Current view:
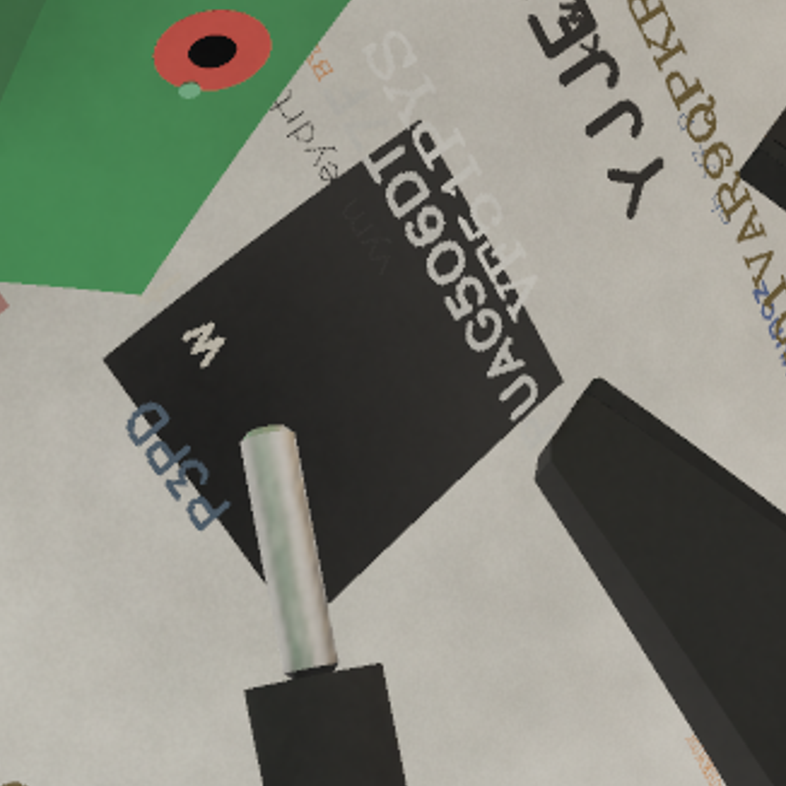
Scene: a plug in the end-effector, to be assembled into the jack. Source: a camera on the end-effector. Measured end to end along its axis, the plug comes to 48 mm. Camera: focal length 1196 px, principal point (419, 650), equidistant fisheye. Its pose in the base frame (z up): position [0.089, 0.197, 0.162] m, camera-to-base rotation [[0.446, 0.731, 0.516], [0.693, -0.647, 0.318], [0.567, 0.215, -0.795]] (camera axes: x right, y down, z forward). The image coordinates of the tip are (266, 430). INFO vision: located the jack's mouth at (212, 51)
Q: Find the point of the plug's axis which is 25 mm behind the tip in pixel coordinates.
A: (332, 773)
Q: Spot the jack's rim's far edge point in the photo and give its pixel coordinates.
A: (215, 67)
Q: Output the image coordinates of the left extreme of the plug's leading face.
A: (247, 434)
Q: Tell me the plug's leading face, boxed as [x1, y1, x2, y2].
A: [247, 425, 285, 436]
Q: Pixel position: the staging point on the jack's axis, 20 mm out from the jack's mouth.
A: (243, 229)
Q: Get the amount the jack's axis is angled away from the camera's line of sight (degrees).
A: 46°
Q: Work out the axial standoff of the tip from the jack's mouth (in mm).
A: 37.7 mm
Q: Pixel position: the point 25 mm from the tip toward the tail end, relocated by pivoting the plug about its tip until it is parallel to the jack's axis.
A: (330, 770)
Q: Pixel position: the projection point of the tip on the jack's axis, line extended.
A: (278, 426)
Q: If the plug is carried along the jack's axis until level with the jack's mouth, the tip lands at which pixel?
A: (201, 55)
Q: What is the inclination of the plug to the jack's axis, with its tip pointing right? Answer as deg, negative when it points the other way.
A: 0
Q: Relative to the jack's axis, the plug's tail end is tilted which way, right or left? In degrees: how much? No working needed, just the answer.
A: 0°
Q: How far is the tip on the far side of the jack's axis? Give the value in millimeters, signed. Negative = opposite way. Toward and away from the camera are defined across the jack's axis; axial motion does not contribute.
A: 0.3
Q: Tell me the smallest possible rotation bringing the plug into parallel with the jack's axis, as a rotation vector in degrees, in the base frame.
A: [-4, -11, -6]
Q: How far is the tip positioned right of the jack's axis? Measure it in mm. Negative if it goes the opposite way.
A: -1.0
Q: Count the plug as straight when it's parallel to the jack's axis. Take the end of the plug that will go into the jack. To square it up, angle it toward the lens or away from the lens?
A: Away from the lens
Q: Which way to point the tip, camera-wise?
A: Away from the camera.
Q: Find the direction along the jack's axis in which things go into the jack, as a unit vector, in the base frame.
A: [-0.66, 0.55, -0.51]
